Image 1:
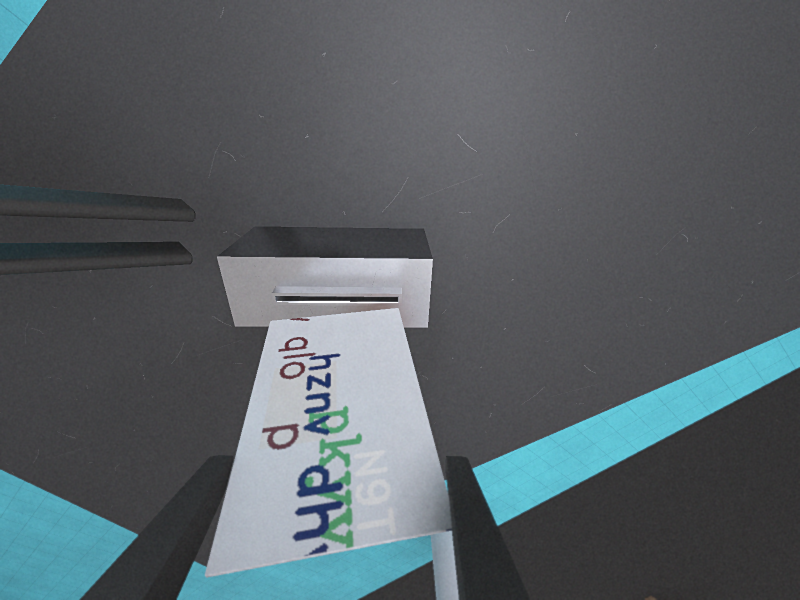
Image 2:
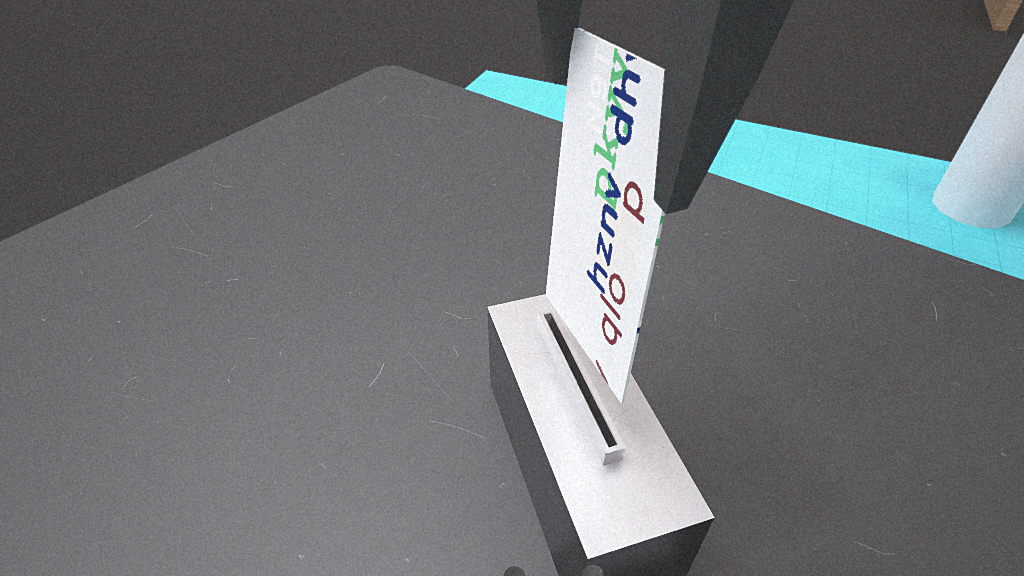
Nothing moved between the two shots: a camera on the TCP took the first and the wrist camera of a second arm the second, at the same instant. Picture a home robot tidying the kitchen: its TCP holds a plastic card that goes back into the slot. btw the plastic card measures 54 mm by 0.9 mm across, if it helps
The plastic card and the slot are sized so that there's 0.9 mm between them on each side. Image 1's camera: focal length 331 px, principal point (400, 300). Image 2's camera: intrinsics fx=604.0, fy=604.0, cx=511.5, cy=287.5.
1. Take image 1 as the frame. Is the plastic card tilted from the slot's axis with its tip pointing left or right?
left

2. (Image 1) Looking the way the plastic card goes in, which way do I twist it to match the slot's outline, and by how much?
Clockwise, 2°

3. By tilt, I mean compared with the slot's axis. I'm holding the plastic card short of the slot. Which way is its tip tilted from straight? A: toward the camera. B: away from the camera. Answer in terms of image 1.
A
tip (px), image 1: (336, 314)
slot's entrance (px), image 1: (337, 299)
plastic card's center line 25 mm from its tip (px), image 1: (336, 355)
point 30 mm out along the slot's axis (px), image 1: (326, 337)
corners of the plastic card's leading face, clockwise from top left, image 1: (273, 320), (395, 307), (395, 309), (274, 321)
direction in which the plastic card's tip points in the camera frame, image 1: [-0.16, -0.56, 0.81]
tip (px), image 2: (580, 343)
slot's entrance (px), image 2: (577, 372)
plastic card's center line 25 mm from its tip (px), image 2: (590, 275)
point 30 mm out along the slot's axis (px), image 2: (584, 306)
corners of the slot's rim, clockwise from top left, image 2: (543, 313), (551, 312), (617, 444), (608, 446)
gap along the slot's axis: 1.25 cm
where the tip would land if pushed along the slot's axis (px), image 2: (577, 369)
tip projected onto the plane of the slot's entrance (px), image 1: (340, 300)
